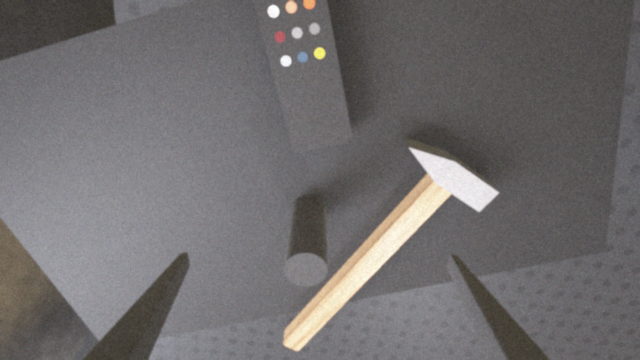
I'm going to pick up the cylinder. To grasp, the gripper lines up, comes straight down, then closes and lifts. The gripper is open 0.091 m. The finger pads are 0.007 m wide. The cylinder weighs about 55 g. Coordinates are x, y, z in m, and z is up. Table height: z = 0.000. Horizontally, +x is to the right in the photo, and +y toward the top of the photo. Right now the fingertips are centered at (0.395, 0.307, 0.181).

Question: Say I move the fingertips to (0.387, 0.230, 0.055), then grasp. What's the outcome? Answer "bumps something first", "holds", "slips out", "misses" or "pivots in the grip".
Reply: slips out
